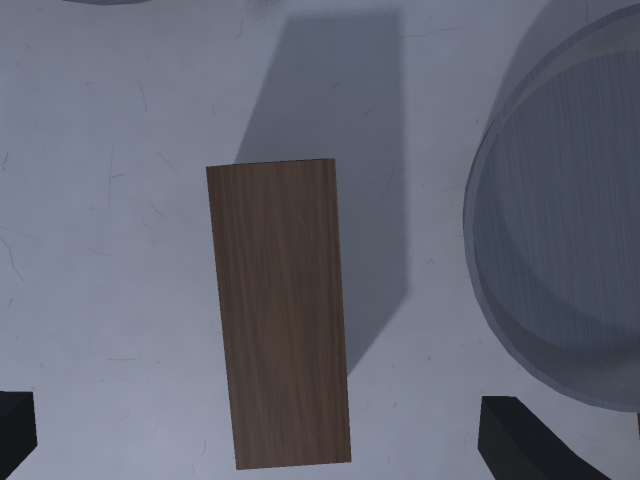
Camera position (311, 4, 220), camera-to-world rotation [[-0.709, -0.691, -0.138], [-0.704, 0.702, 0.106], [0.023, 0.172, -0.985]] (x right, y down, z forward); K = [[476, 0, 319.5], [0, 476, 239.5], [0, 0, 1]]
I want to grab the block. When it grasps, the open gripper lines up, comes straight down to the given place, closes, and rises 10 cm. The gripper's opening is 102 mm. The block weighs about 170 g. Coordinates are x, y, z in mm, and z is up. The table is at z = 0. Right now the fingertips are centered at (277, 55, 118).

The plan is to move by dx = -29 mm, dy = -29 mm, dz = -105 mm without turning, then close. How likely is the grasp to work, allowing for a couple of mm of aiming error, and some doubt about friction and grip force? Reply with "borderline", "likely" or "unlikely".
unlikely
